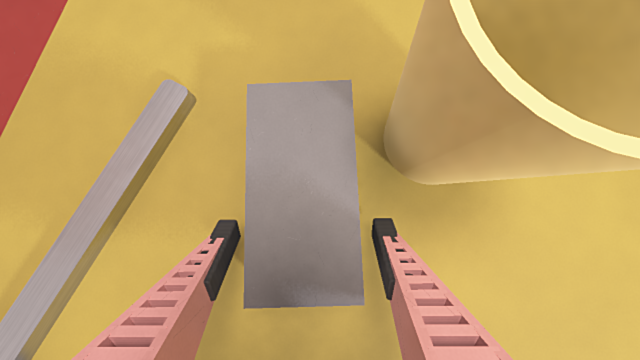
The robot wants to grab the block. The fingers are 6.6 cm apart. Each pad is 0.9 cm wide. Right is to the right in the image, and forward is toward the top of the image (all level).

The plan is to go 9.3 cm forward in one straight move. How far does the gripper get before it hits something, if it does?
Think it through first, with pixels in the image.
Path of the gripper's tip: (305, 227) to (307, 58)
Height above the table: 1.4 cm to 1.4 cm
After 3.7 cm, a finger hits the cup at (399, 151).
Answer: About 3.7 cm
